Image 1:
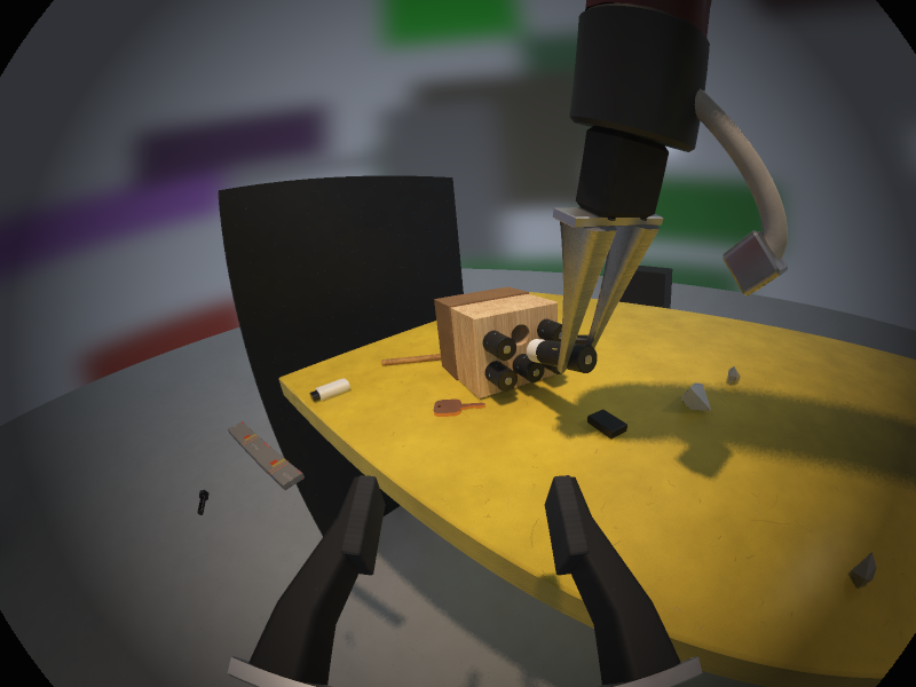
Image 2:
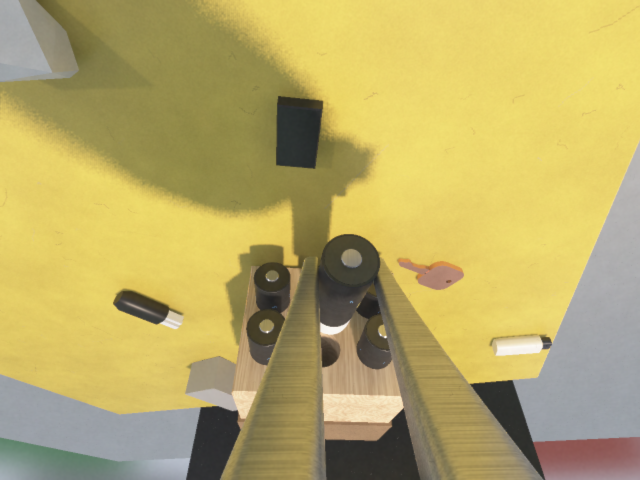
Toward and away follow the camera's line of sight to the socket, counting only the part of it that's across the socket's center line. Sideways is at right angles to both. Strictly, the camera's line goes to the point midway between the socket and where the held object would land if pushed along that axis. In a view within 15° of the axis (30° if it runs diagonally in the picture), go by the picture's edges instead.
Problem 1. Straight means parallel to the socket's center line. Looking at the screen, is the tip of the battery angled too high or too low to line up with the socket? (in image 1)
Too low
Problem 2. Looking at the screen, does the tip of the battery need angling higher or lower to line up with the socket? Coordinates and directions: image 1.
Higher
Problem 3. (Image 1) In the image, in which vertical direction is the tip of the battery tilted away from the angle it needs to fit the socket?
Down
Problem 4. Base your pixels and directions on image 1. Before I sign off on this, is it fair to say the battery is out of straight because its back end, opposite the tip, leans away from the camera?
No
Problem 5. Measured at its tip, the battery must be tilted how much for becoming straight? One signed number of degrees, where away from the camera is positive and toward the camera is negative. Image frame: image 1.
-6.7°
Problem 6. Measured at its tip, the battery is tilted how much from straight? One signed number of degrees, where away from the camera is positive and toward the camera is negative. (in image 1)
+6.7°
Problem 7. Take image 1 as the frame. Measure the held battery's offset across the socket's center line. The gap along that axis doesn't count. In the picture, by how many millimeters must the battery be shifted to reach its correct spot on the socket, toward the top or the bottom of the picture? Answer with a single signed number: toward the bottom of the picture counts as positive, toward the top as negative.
-6.7 mm
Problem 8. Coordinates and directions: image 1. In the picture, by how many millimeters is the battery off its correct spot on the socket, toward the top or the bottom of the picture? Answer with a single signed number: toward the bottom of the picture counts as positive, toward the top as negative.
+6.7 mm
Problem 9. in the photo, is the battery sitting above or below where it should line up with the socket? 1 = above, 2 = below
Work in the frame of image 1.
2
